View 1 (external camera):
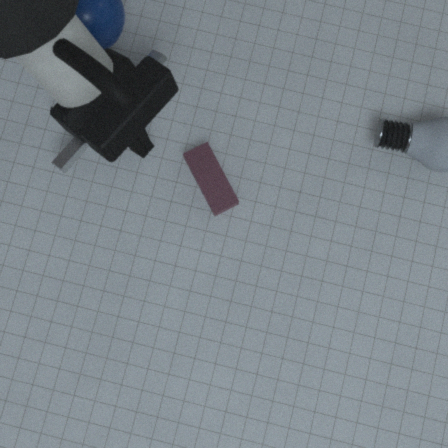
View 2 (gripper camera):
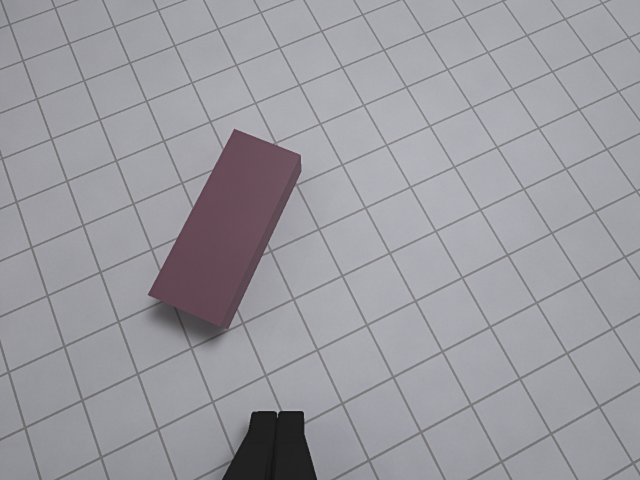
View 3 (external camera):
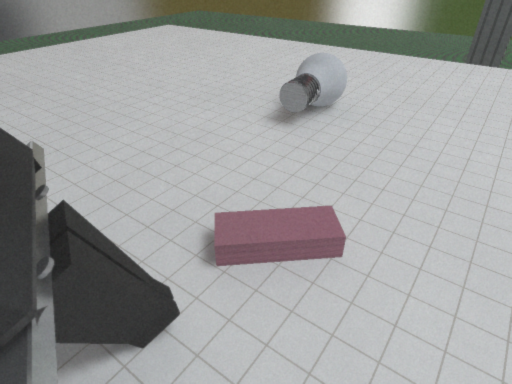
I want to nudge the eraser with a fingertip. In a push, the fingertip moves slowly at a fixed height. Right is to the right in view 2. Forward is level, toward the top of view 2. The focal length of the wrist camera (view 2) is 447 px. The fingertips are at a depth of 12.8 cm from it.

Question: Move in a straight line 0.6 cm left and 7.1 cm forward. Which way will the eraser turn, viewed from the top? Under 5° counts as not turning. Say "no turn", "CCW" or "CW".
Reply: CCW

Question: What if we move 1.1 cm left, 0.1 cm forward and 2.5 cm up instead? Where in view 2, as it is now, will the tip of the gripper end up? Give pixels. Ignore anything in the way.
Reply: [223, 452]
